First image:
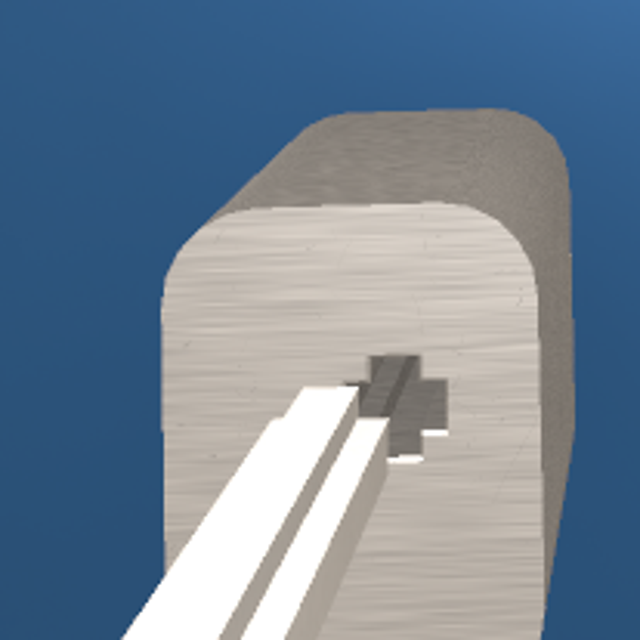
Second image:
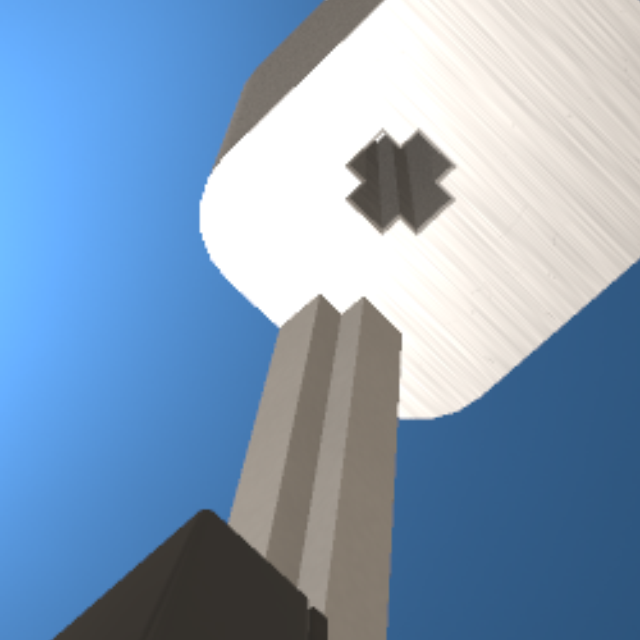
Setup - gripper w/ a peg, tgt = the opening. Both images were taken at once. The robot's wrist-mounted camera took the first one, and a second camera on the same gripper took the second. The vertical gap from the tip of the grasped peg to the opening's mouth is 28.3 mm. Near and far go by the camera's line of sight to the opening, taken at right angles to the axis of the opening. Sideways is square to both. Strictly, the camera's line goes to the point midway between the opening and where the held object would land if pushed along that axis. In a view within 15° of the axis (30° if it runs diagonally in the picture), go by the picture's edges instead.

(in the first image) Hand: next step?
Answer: Tilt the peg's back end 4 deg away from the viewer, pivoting on its tip. Move the peg 4.0 mm to the right and 7.7 mm away from the viewer. Then guide it straight in.
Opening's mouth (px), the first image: x=395, y=408
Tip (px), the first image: x=329, y=447
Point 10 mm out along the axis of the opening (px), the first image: x=375, y=451
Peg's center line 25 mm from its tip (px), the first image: x=253, y=587
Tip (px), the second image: x=340, y=349
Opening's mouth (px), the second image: x=400, y=182
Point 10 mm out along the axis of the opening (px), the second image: x=403, y=213
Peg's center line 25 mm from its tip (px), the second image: x=313, y=522
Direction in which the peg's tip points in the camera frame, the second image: [0.08, -0.27, 0.96]
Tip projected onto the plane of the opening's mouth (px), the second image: x=343, y=235
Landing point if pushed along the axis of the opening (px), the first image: x=393, y=325
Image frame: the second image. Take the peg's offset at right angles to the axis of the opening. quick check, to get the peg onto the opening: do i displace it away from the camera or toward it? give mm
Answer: toward the camera, 5.9 mm
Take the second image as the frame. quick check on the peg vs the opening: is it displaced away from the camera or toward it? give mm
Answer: away from the camera, 5.9 mm
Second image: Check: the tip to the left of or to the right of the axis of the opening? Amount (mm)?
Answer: Left, 6.4 mm
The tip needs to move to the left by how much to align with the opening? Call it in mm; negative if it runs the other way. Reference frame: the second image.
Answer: -6.4
